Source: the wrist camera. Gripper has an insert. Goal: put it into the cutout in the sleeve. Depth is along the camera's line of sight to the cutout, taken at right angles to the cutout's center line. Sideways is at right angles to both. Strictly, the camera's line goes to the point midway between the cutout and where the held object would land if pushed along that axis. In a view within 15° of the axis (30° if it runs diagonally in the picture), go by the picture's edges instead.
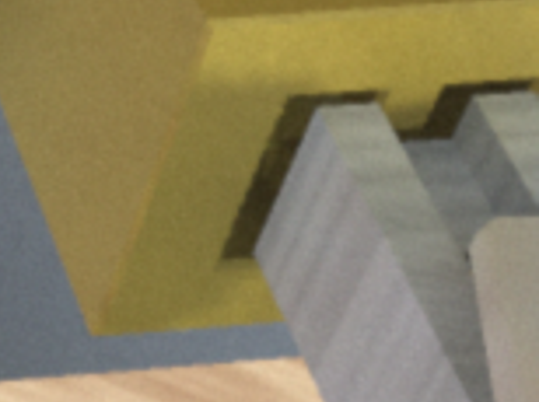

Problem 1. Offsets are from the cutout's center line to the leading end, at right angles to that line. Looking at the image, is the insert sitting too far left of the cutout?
No

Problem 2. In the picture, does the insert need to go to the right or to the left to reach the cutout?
It needs to go to the left.
